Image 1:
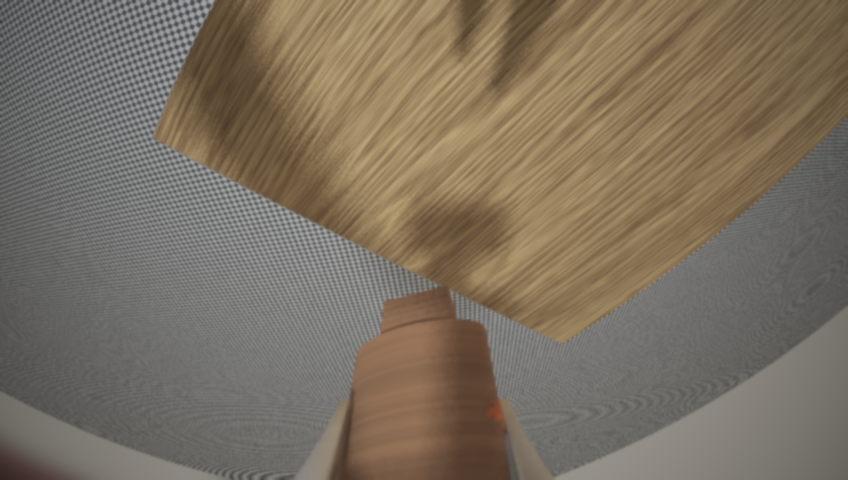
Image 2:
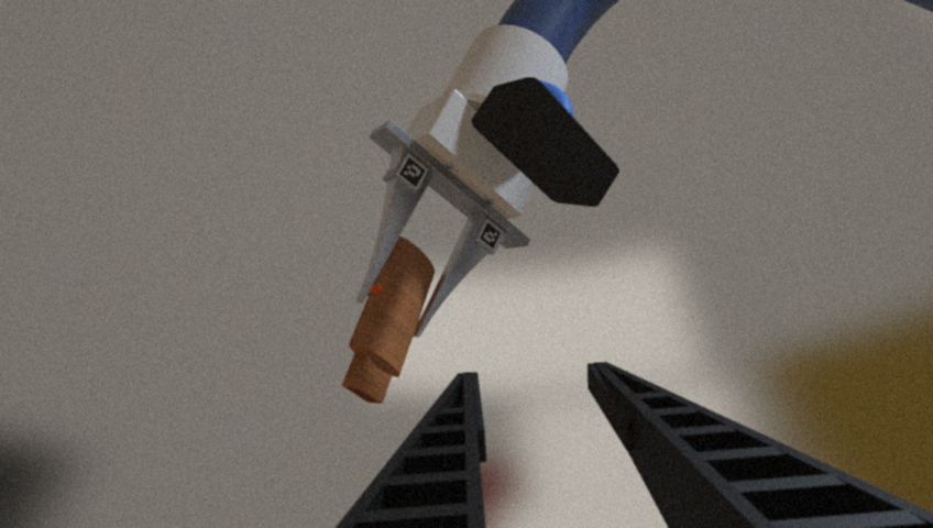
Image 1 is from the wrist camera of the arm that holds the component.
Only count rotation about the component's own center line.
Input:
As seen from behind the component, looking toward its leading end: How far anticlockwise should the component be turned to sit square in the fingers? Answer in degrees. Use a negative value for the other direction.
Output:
-17
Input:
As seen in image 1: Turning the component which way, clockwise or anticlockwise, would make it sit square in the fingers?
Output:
clockwise
